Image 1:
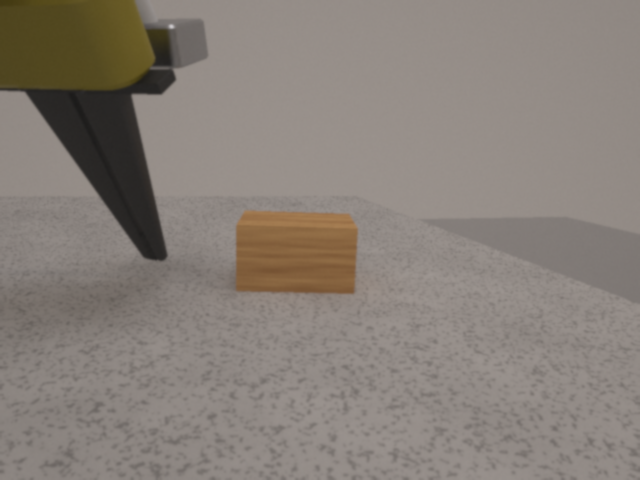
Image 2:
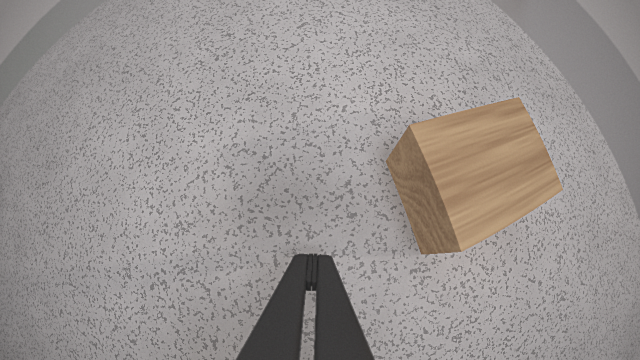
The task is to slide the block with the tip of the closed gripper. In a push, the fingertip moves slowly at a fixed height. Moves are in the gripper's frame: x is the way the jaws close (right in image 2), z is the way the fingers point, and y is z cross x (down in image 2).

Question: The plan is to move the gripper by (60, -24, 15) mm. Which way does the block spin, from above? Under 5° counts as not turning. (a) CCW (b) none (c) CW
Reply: b

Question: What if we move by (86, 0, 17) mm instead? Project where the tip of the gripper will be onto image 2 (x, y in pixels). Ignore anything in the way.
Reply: (465, 238)

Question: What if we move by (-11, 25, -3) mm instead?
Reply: (290, 301)
